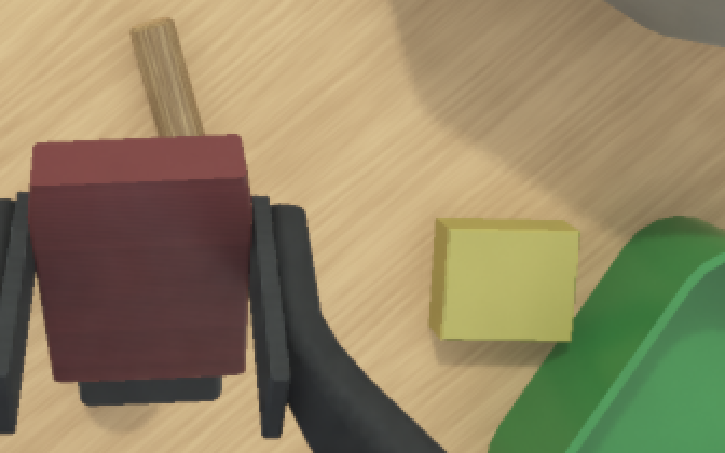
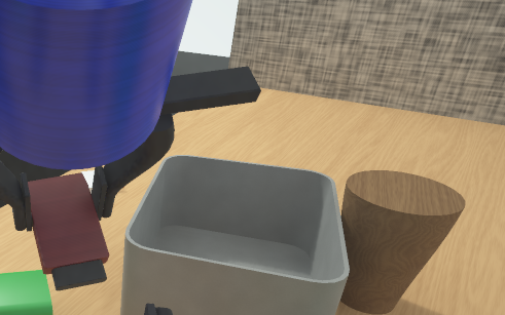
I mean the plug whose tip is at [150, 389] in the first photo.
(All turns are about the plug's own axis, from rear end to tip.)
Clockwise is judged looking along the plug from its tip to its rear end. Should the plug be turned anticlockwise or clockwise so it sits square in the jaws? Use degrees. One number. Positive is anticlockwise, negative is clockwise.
+2
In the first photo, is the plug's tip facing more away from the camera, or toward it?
away
